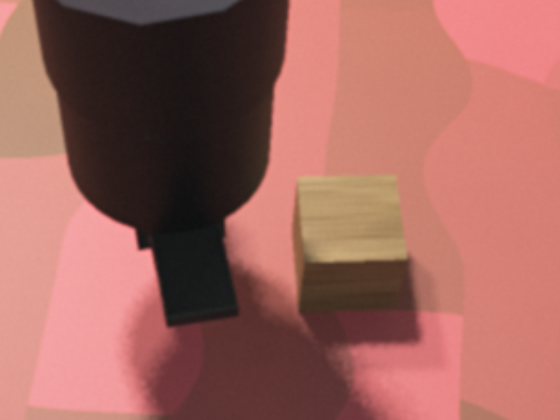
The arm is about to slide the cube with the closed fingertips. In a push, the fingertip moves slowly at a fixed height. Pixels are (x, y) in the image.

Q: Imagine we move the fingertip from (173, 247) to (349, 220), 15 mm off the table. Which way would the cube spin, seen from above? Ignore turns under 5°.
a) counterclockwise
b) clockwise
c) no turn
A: b
